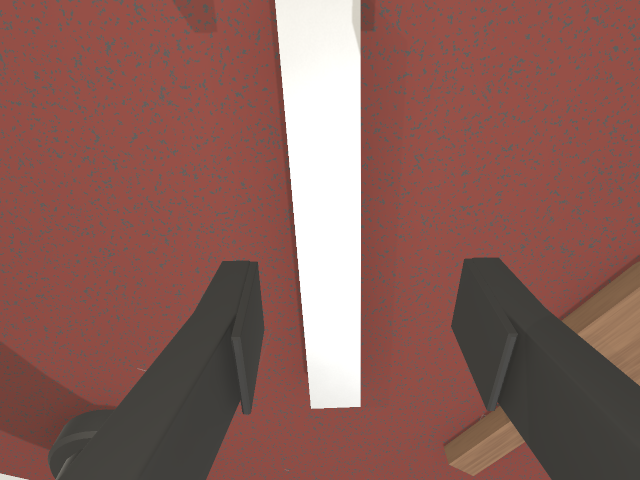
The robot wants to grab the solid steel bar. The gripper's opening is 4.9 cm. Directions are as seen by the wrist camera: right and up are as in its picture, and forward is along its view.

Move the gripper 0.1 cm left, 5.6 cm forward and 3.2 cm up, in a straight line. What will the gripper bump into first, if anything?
Nothing

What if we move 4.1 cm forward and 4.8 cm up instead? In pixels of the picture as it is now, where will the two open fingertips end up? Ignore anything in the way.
[278, 144] and [417, 142]

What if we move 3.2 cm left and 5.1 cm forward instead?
[194, 277] and [325, 275]
